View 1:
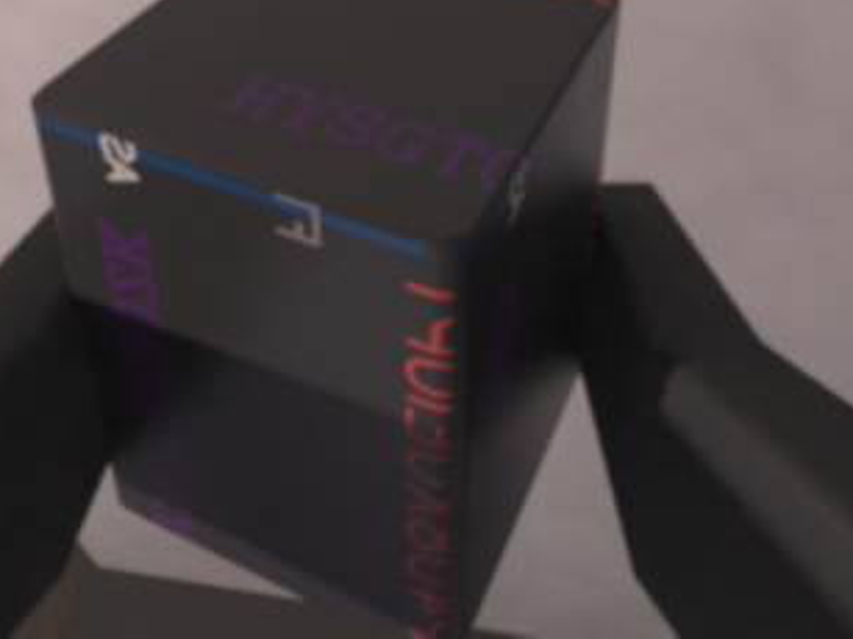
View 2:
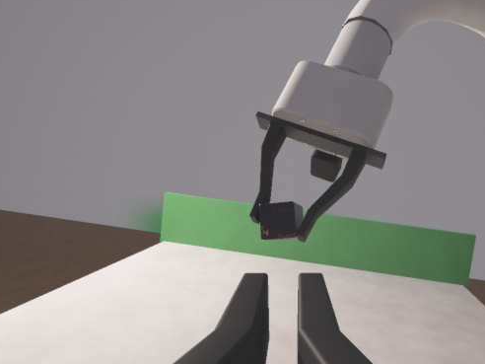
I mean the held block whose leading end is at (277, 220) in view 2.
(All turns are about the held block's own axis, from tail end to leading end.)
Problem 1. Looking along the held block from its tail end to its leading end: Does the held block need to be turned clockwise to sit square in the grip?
no

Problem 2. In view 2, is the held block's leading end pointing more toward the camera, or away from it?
toward

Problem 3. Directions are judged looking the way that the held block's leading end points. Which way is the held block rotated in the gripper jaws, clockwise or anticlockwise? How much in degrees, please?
clockwise, 26°

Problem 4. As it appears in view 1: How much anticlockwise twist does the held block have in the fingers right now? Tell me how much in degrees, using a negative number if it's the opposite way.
-26
